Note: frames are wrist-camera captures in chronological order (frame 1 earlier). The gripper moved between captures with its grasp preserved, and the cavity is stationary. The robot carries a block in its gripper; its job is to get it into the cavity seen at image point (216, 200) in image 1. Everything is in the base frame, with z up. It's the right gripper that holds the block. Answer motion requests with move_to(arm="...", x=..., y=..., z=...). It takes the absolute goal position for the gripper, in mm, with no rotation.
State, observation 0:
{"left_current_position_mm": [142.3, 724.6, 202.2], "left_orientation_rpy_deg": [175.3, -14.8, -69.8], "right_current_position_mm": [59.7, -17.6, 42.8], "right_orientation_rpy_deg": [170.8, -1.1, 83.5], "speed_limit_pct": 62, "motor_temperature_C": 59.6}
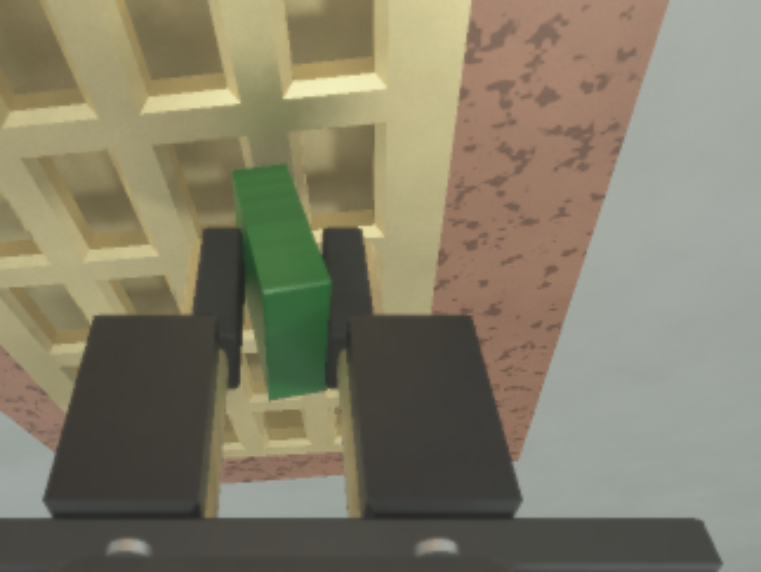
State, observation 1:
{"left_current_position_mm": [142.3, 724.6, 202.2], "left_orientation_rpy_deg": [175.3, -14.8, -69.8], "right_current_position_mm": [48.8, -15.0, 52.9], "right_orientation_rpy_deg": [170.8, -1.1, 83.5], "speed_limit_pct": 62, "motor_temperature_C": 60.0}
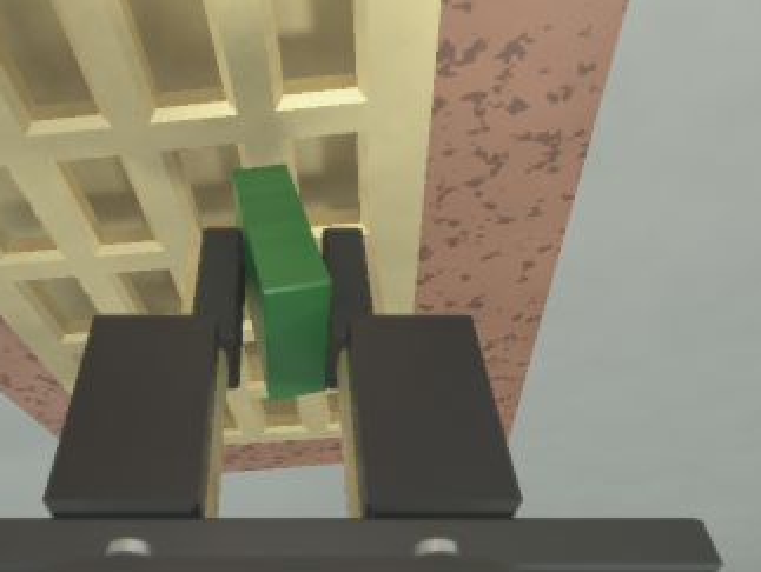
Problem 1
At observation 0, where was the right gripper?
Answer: [59.7, -17.6, 42.8]
